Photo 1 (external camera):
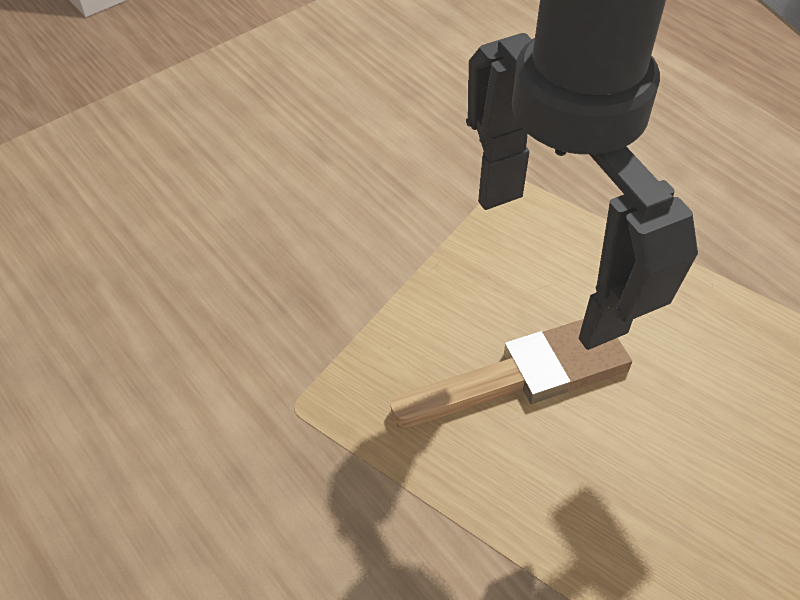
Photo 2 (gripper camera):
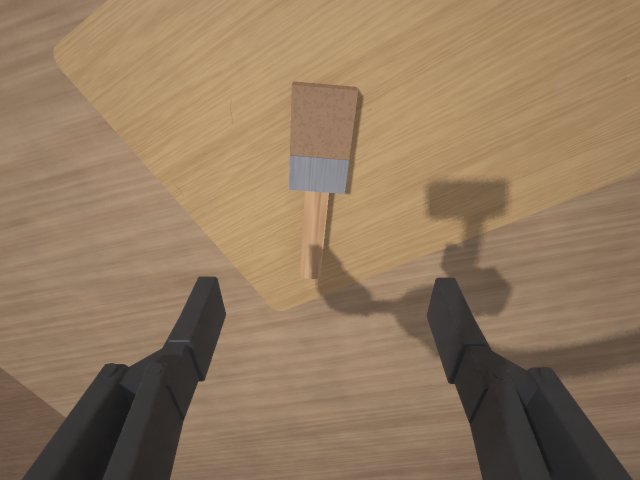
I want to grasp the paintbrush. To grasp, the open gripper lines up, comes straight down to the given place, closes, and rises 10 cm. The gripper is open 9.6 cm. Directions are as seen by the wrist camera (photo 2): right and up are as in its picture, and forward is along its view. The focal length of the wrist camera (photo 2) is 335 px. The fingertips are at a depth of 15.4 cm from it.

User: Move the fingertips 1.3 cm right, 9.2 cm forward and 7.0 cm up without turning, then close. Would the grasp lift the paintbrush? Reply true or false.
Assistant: true

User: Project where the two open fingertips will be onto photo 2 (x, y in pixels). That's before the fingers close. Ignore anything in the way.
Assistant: (276, 180) and (406, 180)

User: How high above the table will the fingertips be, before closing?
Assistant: 0.8 cm

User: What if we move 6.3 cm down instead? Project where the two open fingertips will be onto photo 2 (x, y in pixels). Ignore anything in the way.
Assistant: (222, 431) and (430, 434)

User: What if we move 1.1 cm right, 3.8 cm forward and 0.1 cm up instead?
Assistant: (259, 283) and (427, 283)

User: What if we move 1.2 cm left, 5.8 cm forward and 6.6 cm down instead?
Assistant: (229, 385) and (381, 387)

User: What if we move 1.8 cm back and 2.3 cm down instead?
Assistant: (209, 359) and (445, 361)

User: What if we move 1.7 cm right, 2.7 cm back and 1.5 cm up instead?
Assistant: (246, 270) and (500, 271)

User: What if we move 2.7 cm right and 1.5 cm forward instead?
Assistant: (283, 291) and (473, 292)

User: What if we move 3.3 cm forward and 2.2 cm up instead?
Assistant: (239, 246) and (410, 247)

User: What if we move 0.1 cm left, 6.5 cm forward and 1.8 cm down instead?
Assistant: (249, 306) and (395, 307)
